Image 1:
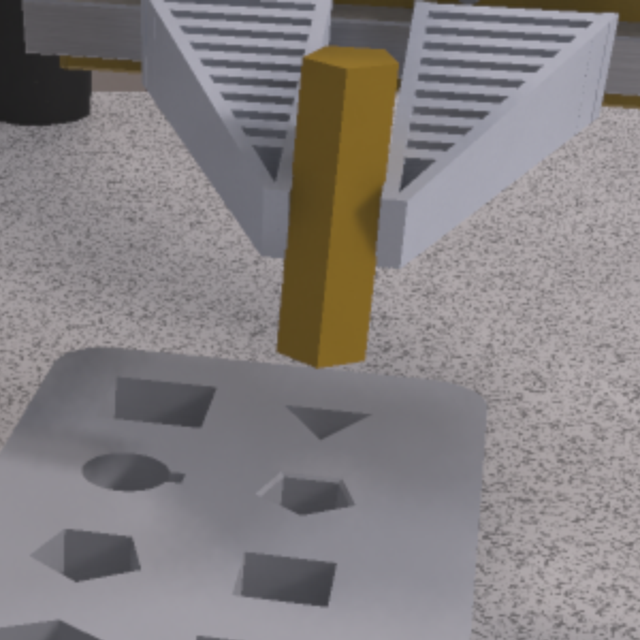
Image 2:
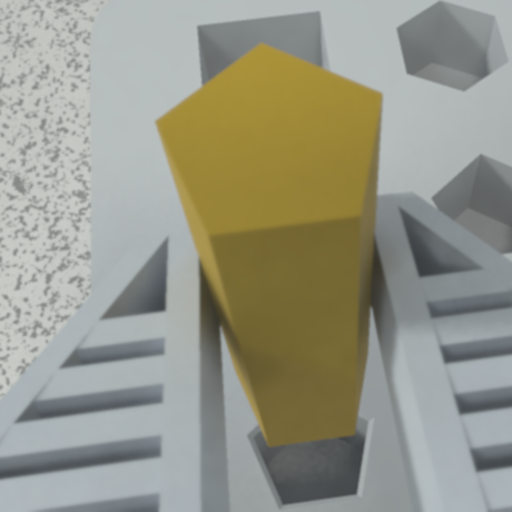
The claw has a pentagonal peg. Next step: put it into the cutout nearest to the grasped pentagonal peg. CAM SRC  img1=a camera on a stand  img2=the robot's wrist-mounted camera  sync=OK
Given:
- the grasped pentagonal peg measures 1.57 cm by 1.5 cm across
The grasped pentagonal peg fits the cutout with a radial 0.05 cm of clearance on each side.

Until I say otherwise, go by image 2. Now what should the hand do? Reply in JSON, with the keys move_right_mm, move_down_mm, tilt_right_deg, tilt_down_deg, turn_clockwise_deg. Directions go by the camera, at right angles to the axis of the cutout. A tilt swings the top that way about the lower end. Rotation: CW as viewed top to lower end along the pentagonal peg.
{"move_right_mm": 0.1, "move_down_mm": 0.1, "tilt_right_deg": 0, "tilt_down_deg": 0, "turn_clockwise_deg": 0}

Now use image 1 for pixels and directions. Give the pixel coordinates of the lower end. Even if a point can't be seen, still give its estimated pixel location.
(321, 351)

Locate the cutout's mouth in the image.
(307, 492)

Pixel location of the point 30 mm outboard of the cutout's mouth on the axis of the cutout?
(322, 341)

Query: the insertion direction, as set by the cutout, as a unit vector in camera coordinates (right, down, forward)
[-0.01, 0.86, 0.51]

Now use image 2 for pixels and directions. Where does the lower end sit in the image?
(304, 383)

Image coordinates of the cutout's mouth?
(313, 447)

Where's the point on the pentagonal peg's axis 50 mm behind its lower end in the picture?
(275, 151)

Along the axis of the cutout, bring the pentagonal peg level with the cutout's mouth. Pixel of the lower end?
(312, 446)

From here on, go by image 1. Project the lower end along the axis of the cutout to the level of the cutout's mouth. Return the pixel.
(307, 493)
